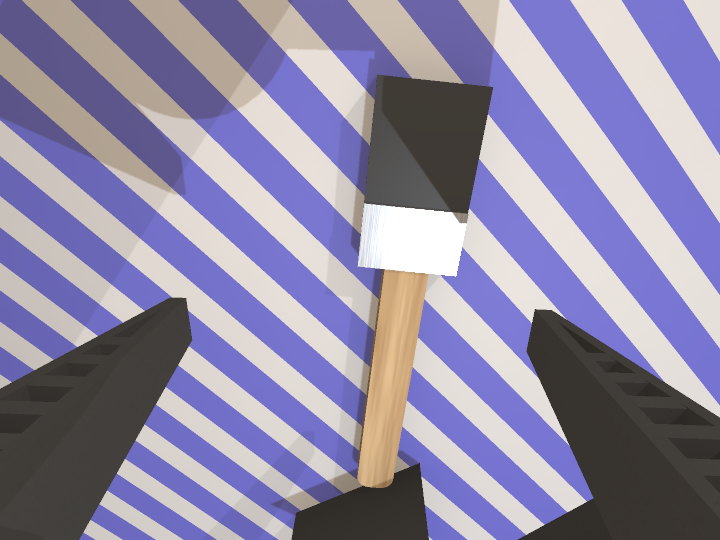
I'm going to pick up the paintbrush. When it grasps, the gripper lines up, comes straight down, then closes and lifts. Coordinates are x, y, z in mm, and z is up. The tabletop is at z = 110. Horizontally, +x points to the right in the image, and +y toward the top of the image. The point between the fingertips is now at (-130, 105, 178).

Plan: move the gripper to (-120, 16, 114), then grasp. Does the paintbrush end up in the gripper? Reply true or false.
true

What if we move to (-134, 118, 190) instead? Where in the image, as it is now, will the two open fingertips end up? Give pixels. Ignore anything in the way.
(146, 298) and (535, 311)

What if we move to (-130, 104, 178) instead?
(189, 323) and (529, 334)

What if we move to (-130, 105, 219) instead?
(115, 418) and (595, 436)

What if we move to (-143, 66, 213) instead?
(111, 521) and (499, 536)

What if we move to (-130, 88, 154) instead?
(223, 327) and (500, 336)

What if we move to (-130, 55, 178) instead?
(212, 452) and (507, 463)

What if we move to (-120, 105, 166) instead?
(237, 299) and (550, 309)
